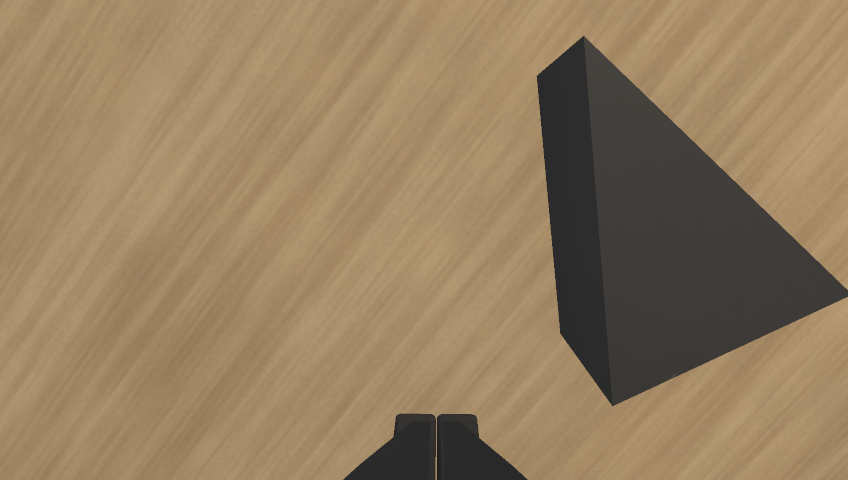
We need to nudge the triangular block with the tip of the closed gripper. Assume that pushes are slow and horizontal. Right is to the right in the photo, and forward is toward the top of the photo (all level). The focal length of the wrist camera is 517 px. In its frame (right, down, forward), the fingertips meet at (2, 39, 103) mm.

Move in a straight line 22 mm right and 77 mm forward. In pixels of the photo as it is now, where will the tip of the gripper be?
(563, 27)

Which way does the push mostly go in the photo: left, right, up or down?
up

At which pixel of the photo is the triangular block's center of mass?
(638, 235)

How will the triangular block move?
It slides, and turns clockwise by about 20° (seen from above).

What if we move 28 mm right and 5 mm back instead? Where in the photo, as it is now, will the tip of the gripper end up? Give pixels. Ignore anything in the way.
(573, 459)
